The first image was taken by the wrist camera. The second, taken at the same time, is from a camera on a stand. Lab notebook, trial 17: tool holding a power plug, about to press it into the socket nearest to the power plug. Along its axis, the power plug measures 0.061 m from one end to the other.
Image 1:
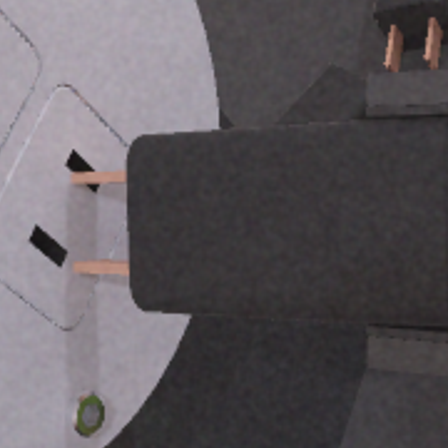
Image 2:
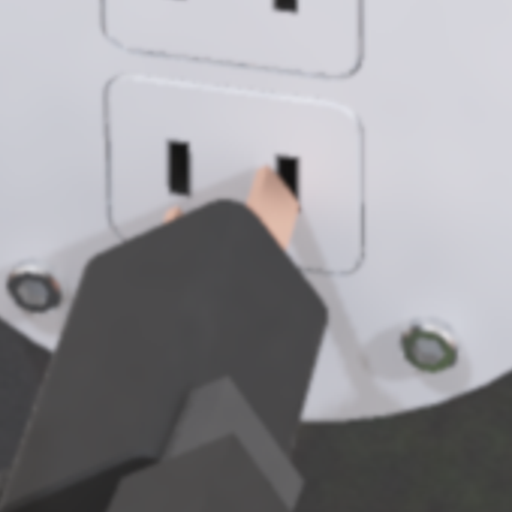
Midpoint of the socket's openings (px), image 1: (66, 208)
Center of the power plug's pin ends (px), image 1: (85, 222)
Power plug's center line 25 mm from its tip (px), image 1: (223, 221)
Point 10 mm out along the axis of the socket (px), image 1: (116, 211)
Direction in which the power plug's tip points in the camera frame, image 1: [-0.88, 0.03, 0.47]
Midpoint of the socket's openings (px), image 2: (233, 175)
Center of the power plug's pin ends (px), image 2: (233, 206)
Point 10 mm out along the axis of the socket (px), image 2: (211, 226)
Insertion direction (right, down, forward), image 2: [0.31, -0.45, 0.84]
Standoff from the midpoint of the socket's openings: 0.6 mm
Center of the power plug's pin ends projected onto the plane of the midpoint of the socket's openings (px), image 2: (235, 203)
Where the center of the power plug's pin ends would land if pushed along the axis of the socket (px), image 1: (82, 221)
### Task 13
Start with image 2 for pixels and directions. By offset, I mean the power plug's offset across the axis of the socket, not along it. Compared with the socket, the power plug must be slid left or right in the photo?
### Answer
Left
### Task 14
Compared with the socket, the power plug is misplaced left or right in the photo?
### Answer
Right
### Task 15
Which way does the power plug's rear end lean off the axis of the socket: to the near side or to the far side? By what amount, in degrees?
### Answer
1.1 degrees to the near side
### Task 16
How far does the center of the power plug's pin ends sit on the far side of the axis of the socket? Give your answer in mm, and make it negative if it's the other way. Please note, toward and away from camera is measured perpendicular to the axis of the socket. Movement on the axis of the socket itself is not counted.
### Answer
3.5
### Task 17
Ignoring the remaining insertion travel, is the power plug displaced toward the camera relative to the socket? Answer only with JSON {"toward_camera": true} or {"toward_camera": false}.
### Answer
{"toward_camera": false}
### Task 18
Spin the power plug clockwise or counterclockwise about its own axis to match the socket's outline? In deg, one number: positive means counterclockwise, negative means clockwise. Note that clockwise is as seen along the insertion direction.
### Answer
-33.9
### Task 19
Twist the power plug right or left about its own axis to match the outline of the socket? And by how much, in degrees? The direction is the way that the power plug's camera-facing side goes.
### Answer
33.9 degrees right
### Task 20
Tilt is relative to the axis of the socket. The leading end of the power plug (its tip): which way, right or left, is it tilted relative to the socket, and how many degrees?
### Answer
Left, 3.1°
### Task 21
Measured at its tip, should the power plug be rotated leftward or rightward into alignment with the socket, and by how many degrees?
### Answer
Rightward, 3.1°
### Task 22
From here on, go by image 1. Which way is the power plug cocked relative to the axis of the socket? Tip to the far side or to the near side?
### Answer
Near side
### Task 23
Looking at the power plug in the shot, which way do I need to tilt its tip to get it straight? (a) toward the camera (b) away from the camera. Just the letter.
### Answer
b
